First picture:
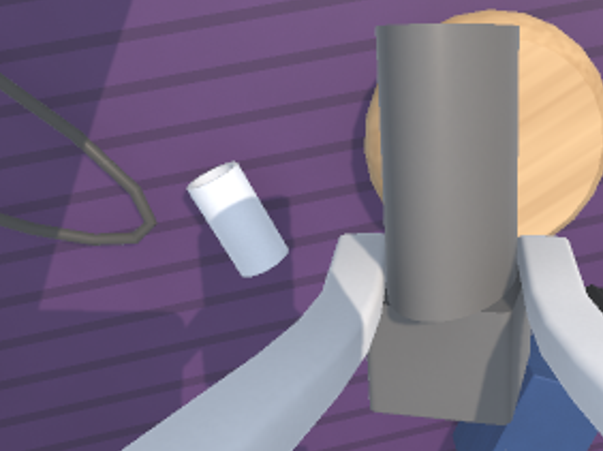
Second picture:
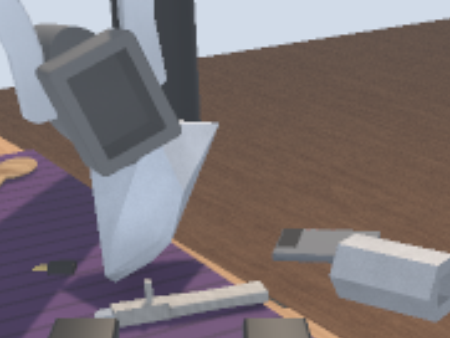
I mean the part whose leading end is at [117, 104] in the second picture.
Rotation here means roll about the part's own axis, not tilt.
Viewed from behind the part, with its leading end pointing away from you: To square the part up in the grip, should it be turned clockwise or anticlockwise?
anticlockwise
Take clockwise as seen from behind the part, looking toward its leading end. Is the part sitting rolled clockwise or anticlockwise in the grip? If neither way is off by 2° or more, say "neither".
clockwise
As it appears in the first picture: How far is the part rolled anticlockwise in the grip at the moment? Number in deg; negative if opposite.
-13
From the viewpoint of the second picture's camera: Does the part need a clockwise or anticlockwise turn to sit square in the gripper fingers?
clockwise
